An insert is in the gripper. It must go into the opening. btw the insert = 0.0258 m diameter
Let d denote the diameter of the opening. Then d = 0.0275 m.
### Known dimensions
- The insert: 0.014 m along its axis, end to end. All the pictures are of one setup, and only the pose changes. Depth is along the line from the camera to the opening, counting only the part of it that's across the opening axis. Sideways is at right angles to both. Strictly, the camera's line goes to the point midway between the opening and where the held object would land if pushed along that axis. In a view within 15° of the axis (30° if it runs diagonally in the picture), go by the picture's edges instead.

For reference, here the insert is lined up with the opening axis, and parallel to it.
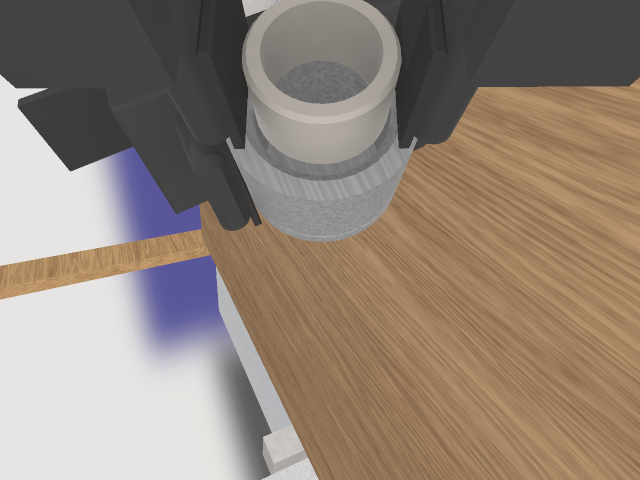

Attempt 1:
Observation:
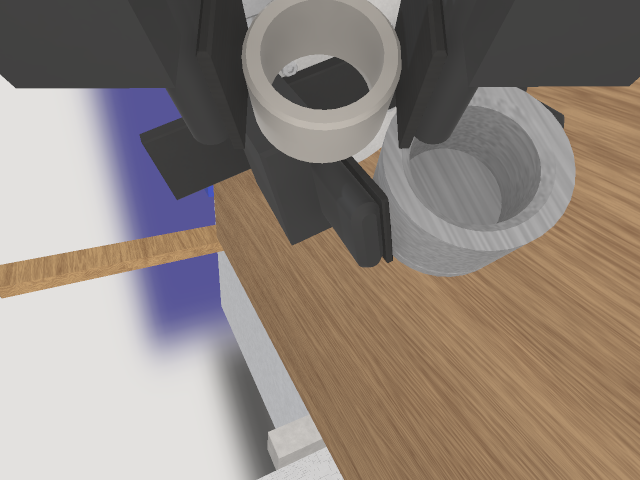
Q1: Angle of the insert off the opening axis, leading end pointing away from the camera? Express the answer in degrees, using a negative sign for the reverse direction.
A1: 3
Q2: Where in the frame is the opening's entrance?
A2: (478, 158)
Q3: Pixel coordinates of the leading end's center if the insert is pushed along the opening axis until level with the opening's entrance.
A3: (320, 122)

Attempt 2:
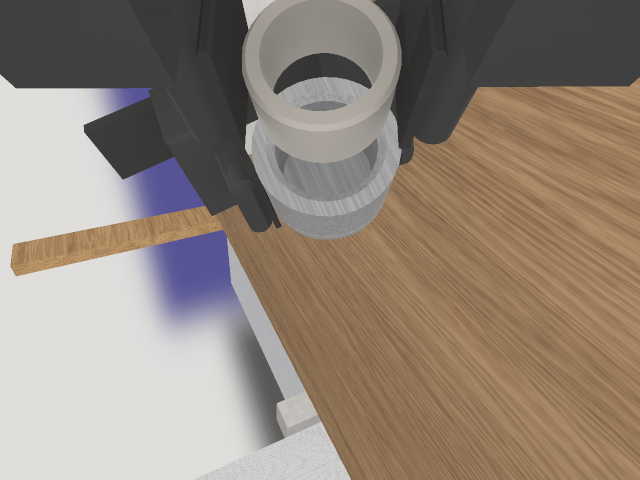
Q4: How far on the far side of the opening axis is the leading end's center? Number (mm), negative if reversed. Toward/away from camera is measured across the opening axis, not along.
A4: -4
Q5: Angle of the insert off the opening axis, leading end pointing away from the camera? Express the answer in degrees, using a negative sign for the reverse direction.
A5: 2
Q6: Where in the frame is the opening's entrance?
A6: (326, 143)
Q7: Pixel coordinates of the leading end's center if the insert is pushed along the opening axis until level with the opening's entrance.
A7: (325, 158)
